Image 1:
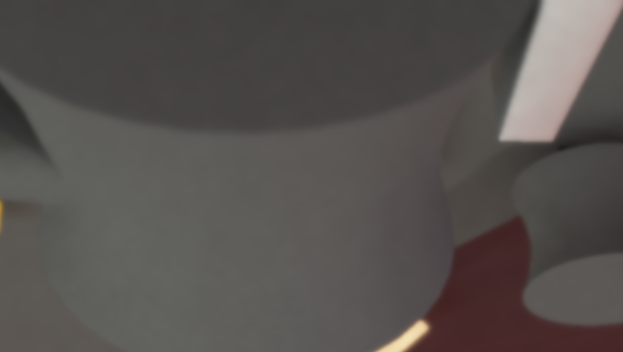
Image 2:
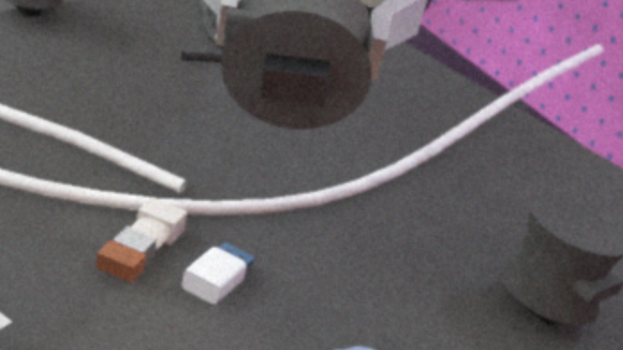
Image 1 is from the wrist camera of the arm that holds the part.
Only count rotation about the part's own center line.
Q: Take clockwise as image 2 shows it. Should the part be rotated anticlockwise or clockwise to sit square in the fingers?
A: clockwise
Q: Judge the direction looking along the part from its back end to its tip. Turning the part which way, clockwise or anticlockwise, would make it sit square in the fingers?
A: anticlockwise
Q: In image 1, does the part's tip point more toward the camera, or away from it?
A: away
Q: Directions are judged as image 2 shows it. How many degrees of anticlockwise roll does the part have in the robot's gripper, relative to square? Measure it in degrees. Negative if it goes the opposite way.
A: +6
